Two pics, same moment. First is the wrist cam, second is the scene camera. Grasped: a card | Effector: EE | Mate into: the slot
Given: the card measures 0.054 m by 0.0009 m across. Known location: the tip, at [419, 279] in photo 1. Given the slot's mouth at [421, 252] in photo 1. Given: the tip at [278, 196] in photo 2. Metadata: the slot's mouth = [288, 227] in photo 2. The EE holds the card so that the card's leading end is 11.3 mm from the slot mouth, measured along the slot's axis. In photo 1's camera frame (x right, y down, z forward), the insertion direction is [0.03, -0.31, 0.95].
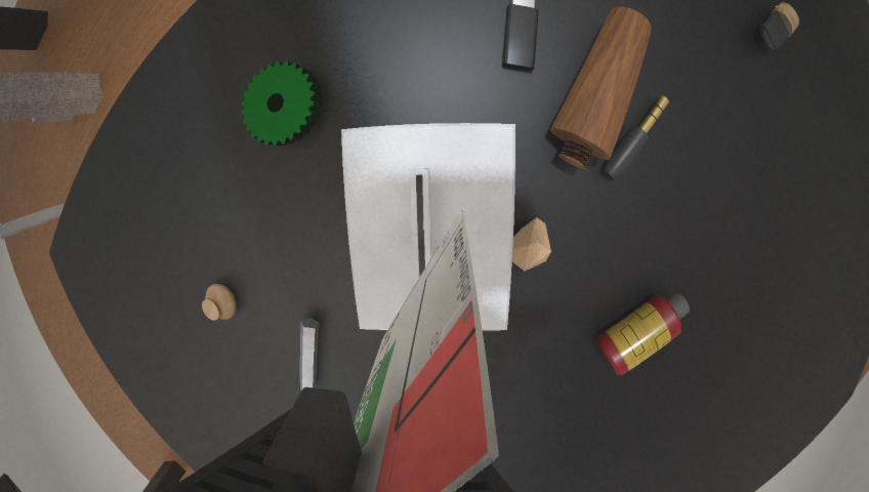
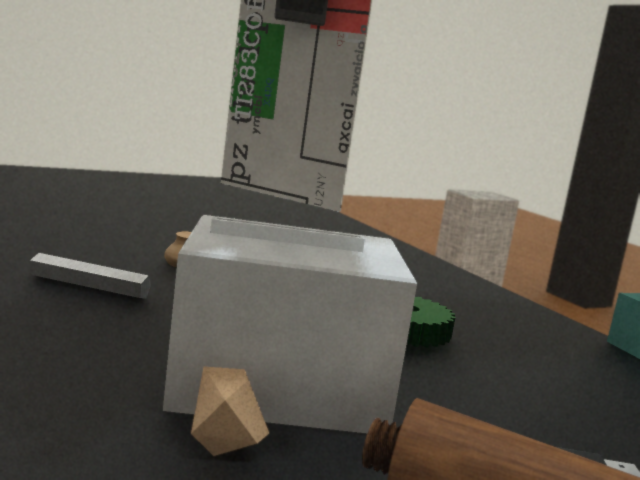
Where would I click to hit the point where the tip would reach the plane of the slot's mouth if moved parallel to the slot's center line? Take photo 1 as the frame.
[422, 267]
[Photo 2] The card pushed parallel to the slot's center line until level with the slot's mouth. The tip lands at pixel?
[274, 225]
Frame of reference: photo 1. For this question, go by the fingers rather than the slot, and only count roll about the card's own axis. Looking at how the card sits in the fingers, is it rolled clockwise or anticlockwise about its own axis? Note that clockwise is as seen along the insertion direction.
clockwise
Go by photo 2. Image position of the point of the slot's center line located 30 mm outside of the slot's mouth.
[299, 150]
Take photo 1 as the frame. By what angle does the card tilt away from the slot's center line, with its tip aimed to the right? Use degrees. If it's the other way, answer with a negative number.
0
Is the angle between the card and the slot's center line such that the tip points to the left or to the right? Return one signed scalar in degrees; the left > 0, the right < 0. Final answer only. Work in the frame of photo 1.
0
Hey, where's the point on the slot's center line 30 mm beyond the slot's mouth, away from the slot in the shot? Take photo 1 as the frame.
[411, 286]
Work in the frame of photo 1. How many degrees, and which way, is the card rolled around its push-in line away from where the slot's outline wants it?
31° clockwise.
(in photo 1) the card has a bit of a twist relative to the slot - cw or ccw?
cw
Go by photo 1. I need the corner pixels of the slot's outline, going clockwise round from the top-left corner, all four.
[415, 175], [422, 175], [427, 319], [421, 319]
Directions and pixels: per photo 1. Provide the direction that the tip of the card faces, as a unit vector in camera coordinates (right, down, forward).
[0.03, -0.31, 0.95]
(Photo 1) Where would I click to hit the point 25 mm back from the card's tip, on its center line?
[410, 315]
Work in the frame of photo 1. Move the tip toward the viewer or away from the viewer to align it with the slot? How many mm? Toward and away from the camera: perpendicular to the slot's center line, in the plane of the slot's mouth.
5.4 mm toward
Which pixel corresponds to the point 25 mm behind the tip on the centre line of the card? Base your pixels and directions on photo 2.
[286, 131]
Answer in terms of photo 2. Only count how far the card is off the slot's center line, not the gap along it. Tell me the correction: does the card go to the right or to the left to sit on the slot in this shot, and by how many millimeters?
To the right, 5.7 millimeters
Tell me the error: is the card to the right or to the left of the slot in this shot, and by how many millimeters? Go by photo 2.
To the left, 5.7 millimeters
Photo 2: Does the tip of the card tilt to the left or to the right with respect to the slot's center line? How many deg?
0°
